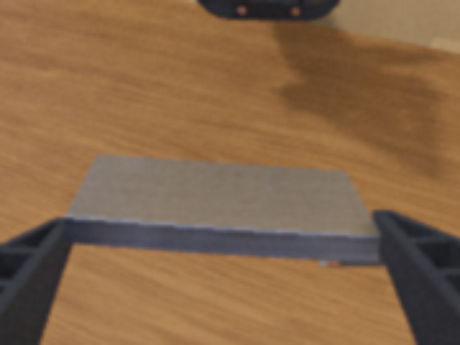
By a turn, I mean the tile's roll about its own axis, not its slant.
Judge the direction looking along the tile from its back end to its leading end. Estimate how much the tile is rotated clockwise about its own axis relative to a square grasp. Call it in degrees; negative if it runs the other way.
5
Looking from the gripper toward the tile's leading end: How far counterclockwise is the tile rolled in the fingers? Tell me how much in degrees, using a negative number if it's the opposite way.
-5
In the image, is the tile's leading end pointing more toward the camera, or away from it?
away
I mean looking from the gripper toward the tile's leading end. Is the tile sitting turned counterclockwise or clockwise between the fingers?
clockwise
